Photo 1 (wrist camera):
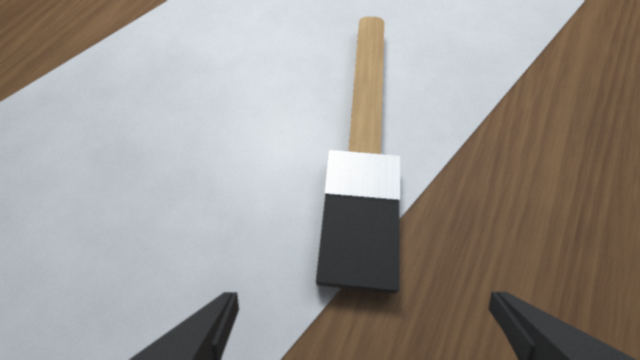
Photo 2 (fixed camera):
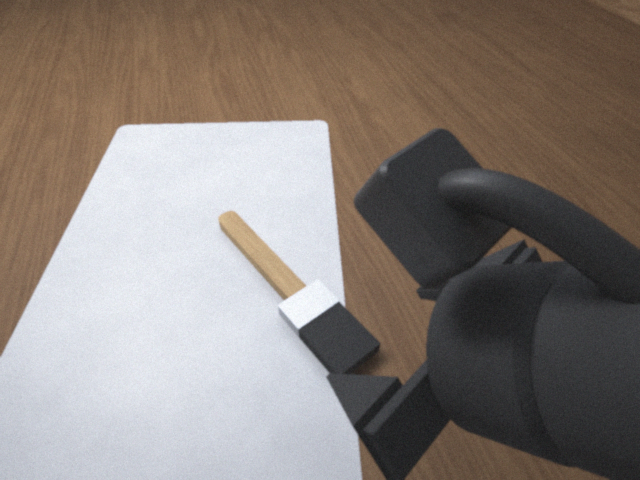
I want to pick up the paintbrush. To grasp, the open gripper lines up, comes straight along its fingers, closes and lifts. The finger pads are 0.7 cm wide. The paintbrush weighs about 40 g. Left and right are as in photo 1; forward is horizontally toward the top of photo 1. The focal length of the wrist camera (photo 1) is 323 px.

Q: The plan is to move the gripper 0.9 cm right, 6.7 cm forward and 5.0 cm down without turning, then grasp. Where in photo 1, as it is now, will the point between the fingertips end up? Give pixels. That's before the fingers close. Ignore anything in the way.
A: (363, 176)

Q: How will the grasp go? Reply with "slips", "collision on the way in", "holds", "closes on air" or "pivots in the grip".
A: slips

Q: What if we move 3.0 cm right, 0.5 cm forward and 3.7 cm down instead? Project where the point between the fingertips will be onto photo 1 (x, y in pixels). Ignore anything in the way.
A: (427, 297)

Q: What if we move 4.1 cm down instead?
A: (353, 311)
